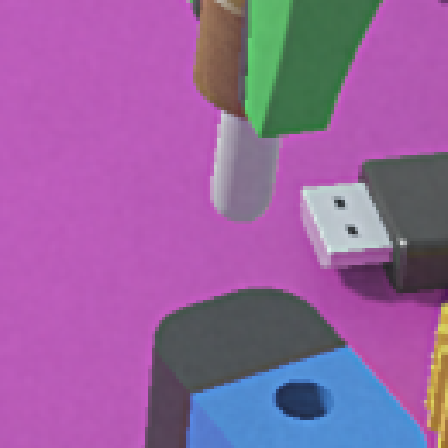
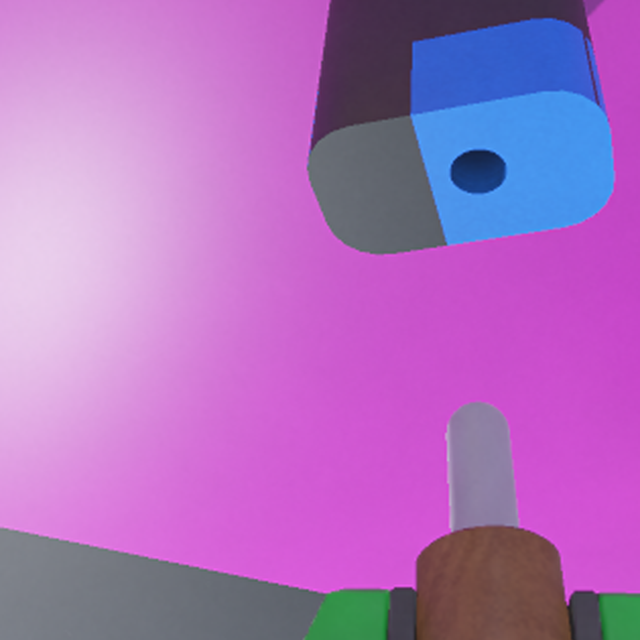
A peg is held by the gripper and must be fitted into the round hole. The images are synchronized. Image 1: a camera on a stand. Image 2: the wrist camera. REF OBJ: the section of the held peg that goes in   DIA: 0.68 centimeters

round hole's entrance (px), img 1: (303, 400)
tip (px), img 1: (238, 215)
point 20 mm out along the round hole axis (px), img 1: (320, 264)
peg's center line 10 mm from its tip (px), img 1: (248, 143)
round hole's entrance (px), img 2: (478, 172)
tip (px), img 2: (476, 408)
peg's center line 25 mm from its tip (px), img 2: (492, 629)
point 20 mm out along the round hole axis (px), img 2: (484, 293)
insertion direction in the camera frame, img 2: [-0.01, -0.76, 0.65]
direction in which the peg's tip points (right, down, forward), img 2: [-0.04, -0.74, 0.67]
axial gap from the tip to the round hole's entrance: 27.9 mm
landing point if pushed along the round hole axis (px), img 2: (468, 232)
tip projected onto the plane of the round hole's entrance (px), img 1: (218, 407)
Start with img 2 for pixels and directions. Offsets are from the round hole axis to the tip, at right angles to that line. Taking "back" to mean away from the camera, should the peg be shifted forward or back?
forward
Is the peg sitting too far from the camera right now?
Yes
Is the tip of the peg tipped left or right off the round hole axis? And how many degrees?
left, 1.6 degrees
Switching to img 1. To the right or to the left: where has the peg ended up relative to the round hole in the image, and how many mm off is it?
To the left, 9.5 mm
